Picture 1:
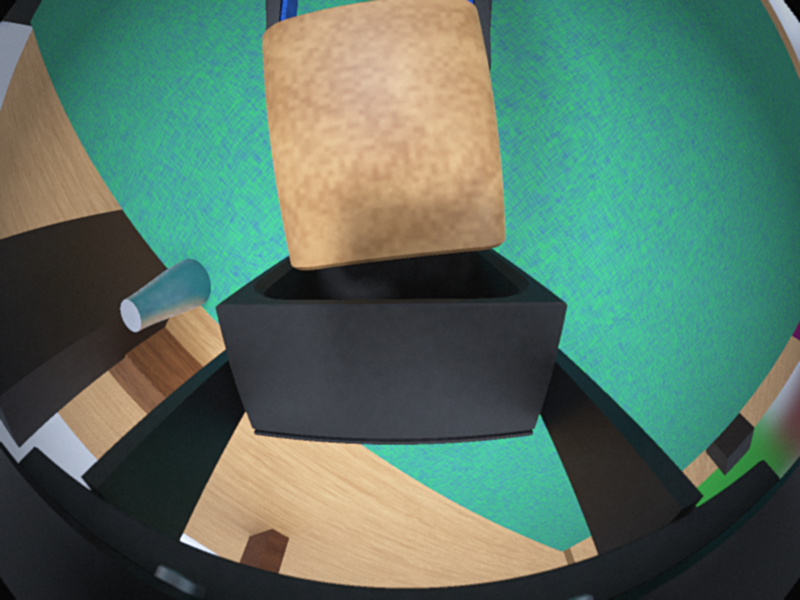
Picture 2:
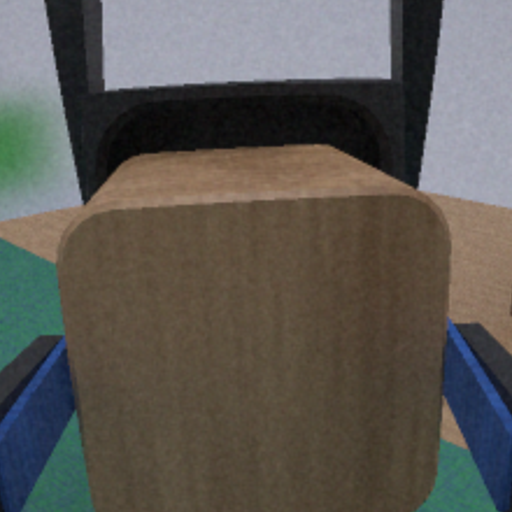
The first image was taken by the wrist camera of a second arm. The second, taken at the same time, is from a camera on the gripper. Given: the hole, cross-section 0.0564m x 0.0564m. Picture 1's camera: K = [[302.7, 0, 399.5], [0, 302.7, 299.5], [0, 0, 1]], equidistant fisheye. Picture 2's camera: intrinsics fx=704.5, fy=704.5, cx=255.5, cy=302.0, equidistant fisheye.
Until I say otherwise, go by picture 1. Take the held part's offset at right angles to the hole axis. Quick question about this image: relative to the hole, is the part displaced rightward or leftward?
It's displaced rightward.
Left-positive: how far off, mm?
-1.7 mm
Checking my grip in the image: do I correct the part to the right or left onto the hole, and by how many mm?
Left, 1.7 mm
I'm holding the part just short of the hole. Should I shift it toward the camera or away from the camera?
I should shift it toward the camera.
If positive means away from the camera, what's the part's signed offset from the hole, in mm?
+3.8 mm
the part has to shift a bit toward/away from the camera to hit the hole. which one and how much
toward, 3.8 mm
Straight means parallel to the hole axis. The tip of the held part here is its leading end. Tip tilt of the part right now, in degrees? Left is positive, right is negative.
-6°
